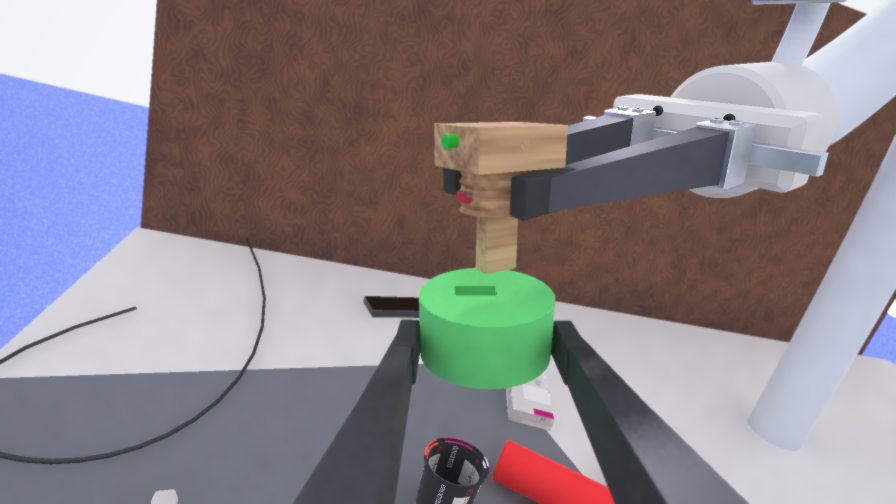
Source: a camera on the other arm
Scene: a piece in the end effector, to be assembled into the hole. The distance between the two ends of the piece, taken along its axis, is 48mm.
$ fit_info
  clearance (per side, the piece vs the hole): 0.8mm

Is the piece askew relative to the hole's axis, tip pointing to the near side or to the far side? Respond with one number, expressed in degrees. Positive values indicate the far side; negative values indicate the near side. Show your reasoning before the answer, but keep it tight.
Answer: If it were straight, the piece would be seen about 67° from end-on
It's seen about 72° from end-on
Its back end leans 72 - 67 = 5° to the far side, so its tip points to the near side
Final answer: -5
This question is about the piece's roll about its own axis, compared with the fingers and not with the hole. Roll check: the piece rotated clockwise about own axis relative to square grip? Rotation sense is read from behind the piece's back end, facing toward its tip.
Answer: yes
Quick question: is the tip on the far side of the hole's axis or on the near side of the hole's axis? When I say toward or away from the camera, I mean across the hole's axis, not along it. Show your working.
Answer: Tip at (495, 269), hole at (475, 290)
Gap along the axis ≈ 7.1 mm
Pushed straight in, it lands at (495, 287)
Its miss has a component of 3.4 px to the far side
Scale that way ≈ 1.21 px/mm
Offset = 3.4 / 1.21 = 2.8 mm
Final answer: far side
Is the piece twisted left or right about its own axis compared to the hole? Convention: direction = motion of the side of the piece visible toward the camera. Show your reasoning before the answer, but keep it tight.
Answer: Across its tip, its midline runs from (481, 271) to (509, 266)
Matched to the hole, that would run from (478, 268) to (513, 269)
So it's rolled about 32° right
Final answer: right
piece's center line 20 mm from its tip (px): (497, 211)
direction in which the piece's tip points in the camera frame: [-0.01, 0.96, 0.28]
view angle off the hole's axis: 65 degrees
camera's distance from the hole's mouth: 18.4 cm
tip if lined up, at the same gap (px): (476, 271)
